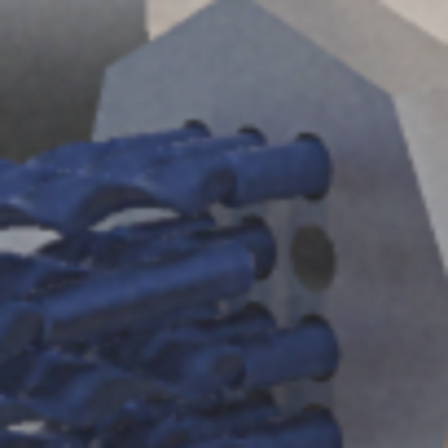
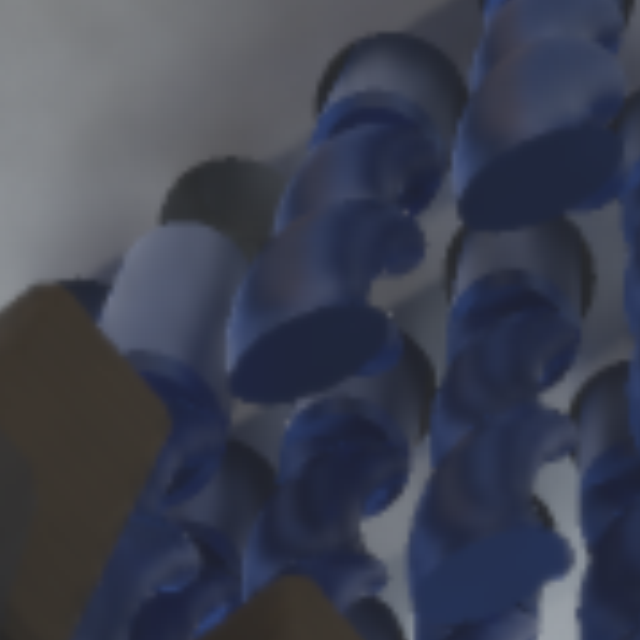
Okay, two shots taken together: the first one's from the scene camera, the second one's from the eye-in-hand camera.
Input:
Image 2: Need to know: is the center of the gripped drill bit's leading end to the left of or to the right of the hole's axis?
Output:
Left

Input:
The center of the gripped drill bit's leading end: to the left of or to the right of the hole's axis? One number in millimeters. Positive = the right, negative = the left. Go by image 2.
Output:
-1.3

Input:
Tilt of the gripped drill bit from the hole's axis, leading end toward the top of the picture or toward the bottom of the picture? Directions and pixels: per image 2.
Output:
Down

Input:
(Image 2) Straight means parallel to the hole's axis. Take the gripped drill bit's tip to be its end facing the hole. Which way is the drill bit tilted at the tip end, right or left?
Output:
Left

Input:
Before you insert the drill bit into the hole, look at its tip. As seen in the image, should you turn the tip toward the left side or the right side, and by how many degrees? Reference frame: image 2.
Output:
The right side, 4 degrees
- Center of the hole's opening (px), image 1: [313, 258]
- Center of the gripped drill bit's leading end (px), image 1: [240, 265]
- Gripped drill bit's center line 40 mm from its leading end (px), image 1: [11, 328]
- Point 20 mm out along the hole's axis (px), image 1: [207, 277]
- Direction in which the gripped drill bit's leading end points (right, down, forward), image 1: [0.83, -0.18, 0.52]
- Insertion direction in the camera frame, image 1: [0.83, -0.11, 0.55]
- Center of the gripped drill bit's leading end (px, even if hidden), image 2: [188, 287]
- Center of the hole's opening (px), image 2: [235, 235]
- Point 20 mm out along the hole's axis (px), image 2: [197, 308]
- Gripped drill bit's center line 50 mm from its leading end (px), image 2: [119, 508]
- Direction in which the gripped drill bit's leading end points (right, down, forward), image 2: [-0.11, -0.39, 0.91]
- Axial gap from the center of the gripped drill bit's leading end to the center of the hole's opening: 14.4 mm
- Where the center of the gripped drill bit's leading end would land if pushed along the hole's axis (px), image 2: [216, 235]
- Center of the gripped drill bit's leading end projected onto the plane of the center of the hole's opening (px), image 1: [316, 251]

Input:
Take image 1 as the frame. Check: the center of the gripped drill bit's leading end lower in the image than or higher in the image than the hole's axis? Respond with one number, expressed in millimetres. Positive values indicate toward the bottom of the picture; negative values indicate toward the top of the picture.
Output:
-0.9

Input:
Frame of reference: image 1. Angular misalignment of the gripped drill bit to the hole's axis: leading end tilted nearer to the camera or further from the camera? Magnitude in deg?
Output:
Nearer, 2°
